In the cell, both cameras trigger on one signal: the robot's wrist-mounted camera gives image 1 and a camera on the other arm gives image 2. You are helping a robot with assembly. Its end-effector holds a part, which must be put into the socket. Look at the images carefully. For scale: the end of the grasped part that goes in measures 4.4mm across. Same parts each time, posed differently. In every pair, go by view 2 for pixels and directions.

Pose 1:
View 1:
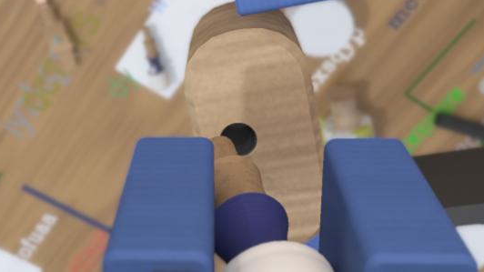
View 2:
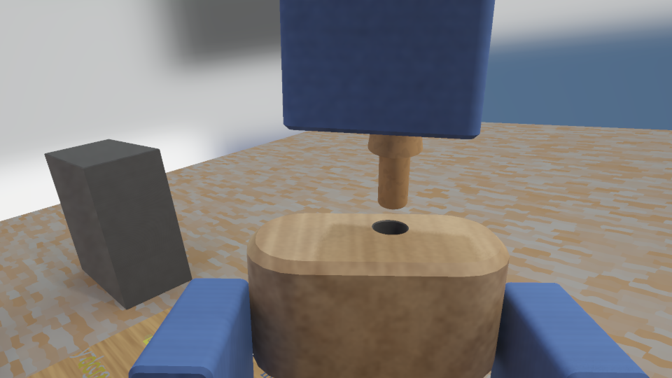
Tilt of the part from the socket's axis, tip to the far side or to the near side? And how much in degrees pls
Far side, 10°
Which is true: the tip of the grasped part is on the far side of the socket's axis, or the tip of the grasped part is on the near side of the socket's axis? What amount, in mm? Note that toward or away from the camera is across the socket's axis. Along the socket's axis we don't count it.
Far side, 3 mm
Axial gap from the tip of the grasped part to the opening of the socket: 3 mm

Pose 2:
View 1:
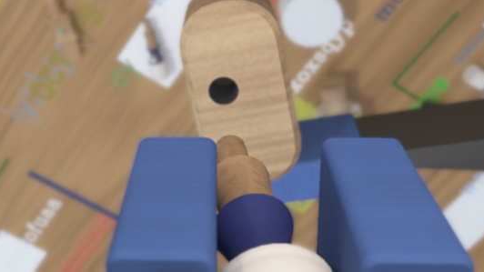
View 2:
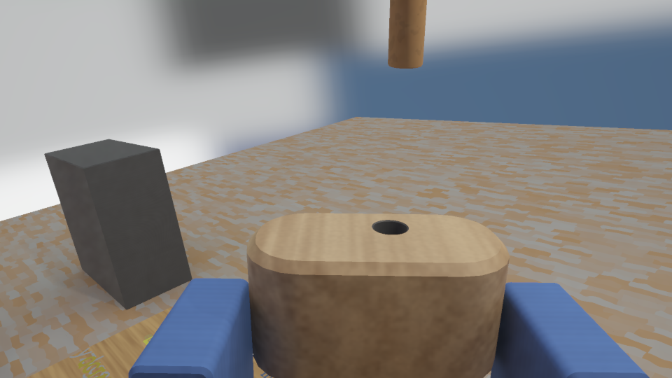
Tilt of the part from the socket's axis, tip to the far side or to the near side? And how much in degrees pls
Far side, 7°
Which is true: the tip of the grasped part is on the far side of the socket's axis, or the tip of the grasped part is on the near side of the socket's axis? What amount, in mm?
Near side, 1 mm
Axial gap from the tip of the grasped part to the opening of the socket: 23 mm

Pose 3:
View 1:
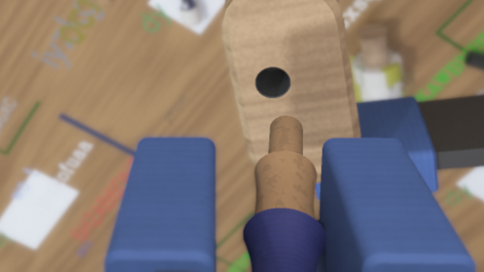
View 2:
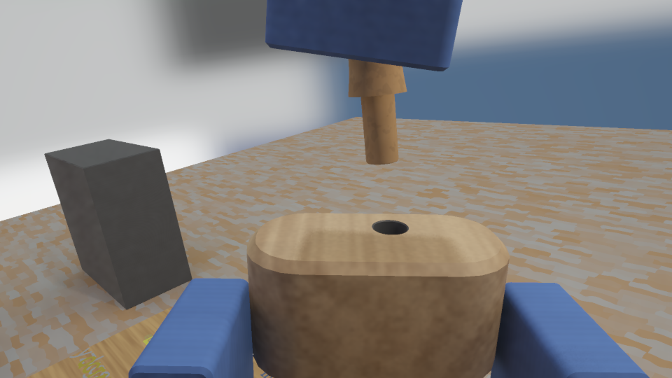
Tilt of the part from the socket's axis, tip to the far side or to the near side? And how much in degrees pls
Near side, 4°
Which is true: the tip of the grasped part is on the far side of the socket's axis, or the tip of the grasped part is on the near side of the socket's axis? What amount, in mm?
Near side, 1 mm
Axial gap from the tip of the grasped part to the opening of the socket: 10 mm

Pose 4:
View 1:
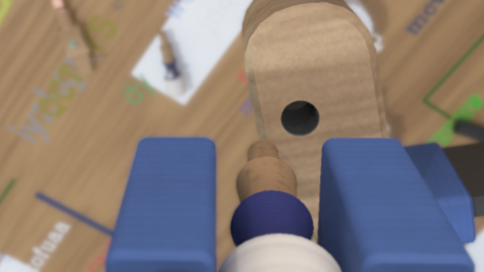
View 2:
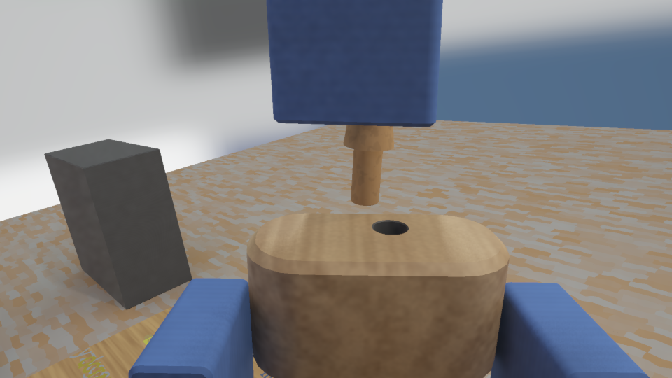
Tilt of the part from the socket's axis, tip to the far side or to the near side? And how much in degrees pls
0°
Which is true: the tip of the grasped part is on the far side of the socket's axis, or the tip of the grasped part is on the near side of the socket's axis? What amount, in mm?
Far side, 6 mm
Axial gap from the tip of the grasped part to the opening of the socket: 2 mm

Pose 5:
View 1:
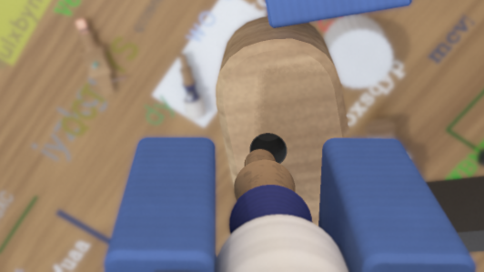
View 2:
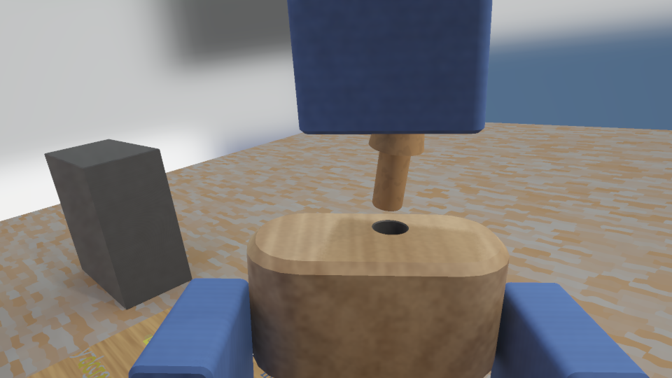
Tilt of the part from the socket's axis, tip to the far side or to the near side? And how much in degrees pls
Far side, 4°
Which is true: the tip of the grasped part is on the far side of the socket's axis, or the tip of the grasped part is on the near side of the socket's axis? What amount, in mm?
Far side, 1 mm
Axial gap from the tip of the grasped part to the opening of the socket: 3 mm

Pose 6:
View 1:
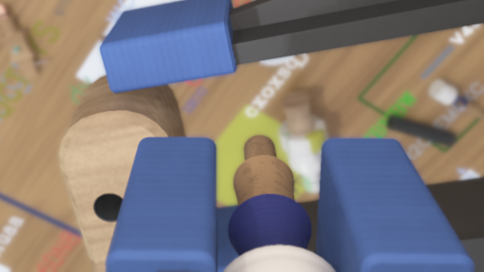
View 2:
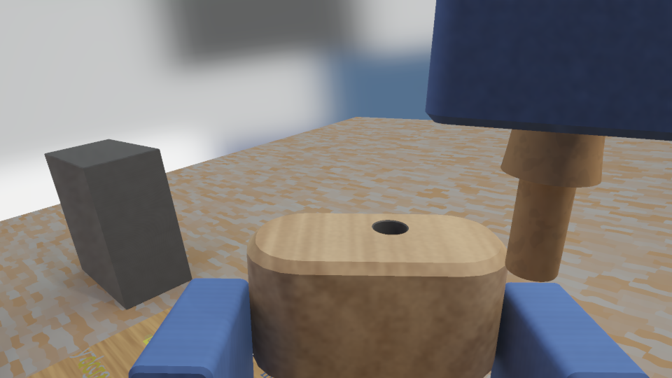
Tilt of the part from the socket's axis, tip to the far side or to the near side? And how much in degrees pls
Near side, 1°
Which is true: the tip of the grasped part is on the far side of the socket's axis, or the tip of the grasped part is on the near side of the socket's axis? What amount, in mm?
Near side, 22 mm
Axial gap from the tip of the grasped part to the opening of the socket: 7 mm
